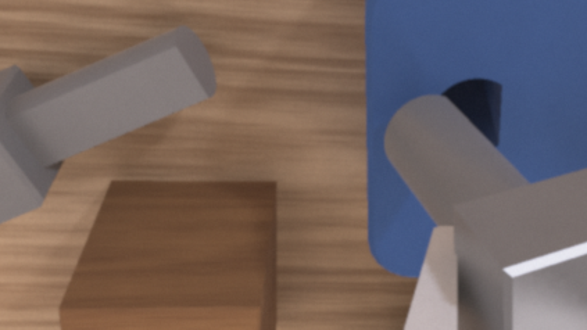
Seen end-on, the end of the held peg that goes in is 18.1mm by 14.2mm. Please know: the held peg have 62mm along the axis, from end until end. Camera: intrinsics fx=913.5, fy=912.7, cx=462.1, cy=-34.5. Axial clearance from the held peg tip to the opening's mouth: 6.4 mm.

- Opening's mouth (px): [475, 116]
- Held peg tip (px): [425, 134]
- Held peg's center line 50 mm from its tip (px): [542, 272]
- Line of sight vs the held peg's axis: 35.3°
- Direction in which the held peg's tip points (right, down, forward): [-0.41, -0.28, 0.87]
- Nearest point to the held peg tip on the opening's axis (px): [478, 133]
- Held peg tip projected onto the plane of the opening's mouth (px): [423, 118]
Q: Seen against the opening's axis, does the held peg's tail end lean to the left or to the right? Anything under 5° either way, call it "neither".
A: Right
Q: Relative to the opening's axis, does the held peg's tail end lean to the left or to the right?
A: Right
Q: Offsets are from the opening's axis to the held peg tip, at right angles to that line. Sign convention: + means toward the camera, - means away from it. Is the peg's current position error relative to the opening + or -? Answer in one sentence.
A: The error is +.
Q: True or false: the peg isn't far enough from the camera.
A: True
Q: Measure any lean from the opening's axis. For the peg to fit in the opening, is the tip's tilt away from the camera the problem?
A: Yes
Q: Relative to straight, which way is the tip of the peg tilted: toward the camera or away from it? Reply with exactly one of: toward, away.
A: away
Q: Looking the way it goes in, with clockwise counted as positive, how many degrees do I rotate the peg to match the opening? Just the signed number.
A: +2.0
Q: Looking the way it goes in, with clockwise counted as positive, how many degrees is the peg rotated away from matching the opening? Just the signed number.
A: -2.0
